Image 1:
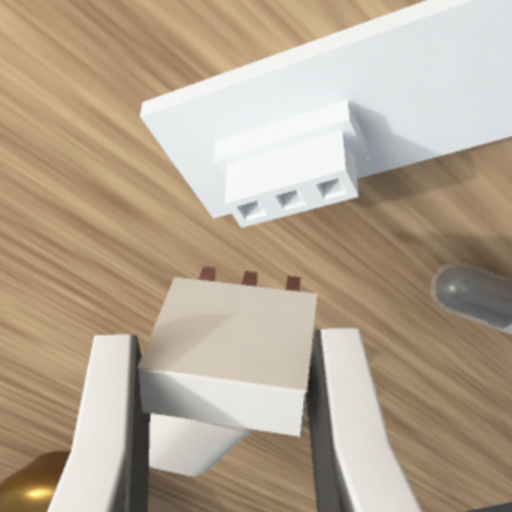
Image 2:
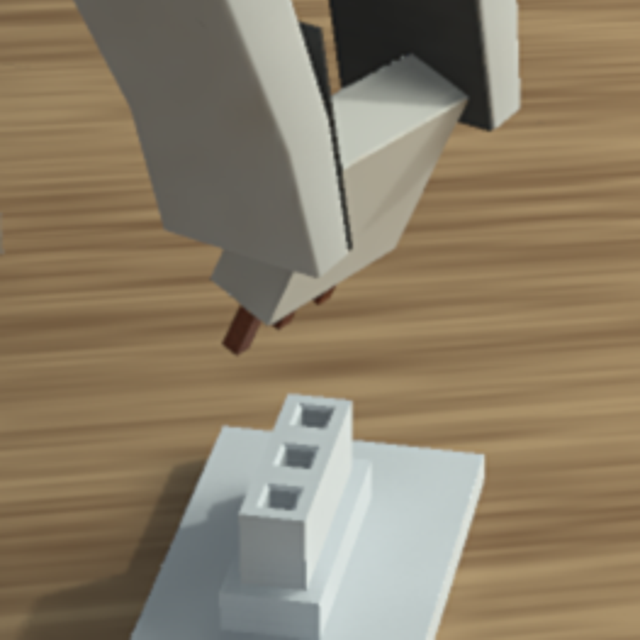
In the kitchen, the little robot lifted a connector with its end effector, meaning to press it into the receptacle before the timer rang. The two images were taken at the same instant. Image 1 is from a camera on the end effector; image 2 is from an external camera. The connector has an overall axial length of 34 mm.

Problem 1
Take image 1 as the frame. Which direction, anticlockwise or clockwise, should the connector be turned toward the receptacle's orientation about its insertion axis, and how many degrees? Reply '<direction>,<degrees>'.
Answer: anticlockwise,24
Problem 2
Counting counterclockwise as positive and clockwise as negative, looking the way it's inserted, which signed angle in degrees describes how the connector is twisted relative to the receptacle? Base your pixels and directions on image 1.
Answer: -24°
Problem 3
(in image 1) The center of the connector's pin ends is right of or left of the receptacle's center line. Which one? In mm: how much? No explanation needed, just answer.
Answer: left, 7.3 mm
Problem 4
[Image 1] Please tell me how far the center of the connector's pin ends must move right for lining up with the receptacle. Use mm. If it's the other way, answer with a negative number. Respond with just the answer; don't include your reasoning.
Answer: 7.3
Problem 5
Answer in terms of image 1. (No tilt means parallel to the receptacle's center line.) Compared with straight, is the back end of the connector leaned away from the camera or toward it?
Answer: Toward the camera
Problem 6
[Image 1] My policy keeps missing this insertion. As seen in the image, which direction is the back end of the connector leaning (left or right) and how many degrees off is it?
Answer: Left, 6 degrees
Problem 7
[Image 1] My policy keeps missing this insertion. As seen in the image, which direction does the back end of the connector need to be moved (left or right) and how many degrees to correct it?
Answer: Right, 6 degrees
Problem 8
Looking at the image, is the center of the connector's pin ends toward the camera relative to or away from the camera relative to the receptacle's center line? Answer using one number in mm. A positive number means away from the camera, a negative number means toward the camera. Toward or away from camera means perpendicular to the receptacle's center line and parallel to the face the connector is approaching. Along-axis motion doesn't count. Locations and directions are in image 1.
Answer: 8.1
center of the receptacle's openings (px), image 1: (290, 200)
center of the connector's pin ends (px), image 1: (251, 276)
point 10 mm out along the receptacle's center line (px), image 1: (291, 241)
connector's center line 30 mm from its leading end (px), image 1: (224, 383)
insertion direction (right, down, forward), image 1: [0.08, -0.77, 0.63]
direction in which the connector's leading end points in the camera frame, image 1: [0.21, -0.49, 0.84]
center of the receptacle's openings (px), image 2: (296, 455)
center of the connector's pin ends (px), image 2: (276, 320)
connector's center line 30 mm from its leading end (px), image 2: (365, 135)
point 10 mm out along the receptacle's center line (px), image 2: (295, 387)
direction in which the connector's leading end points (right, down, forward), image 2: [-0.45, 0.75, 0.49]
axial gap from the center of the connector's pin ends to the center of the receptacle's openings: 12.0 mm
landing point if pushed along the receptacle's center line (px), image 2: (278, 402)
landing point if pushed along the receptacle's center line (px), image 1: (252, 227)
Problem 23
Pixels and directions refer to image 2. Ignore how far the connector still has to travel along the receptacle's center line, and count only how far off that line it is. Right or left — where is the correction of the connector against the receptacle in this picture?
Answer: Right
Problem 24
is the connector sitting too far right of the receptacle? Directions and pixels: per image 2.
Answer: no
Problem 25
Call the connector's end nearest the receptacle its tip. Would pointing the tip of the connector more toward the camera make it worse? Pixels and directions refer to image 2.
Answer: No
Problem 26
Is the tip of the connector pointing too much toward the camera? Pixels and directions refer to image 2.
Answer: No
